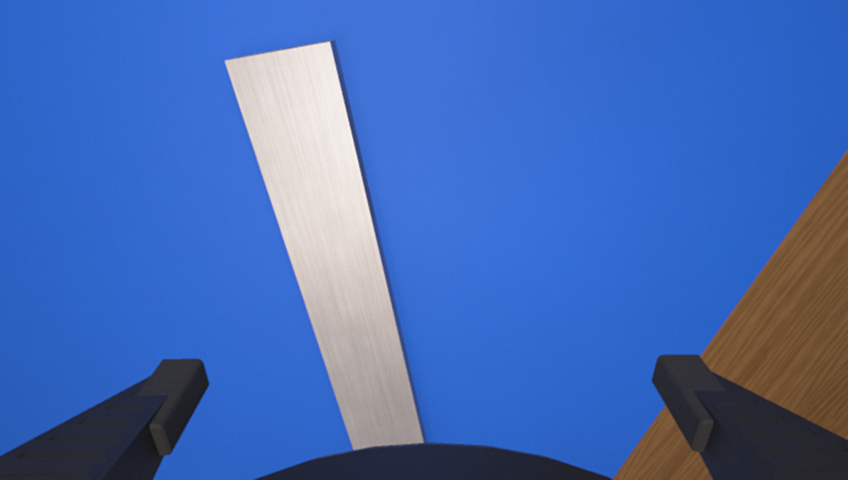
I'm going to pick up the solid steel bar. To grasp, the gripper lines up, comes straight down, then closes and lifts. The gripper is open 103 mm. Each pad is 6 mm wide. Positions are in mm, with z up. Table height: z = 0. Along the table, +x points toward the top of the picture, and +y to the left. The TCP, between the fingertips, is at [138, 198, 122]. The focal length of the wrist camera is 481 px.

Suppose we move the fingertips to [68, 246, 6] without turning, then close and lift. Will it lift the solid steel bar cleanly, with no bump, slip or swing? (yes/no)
yes
